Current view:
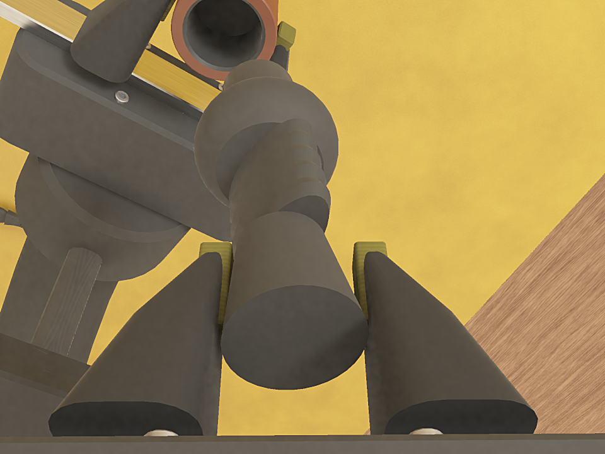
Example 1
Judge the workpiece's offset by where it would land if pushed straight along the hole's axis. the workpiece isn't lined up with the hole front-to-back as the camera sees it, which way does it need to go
forward, toward the camera
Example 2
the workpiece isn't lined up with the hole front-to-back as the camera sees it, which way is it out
back, away from the camera
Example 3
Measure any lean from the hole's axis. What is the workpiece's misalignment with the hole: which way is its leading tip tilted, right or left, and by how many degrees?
Left, 5 degrees
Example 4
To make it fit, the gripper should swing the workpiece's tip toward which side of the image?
Right
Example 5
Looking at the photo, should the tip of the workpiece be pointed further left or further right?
It should be pointed further right.
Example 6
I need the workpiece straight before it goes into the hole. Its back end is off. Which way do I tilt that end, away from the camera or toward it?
Away from the camera.
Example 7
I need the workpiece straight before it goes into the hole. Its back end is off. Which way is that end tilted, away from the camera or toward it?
Toward the camera.
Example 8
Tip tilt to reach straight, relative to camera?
5° toward the camera.
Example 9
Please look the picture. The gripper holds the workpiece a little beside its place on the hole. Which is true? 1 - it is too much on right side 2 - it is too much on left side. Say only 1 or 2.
1
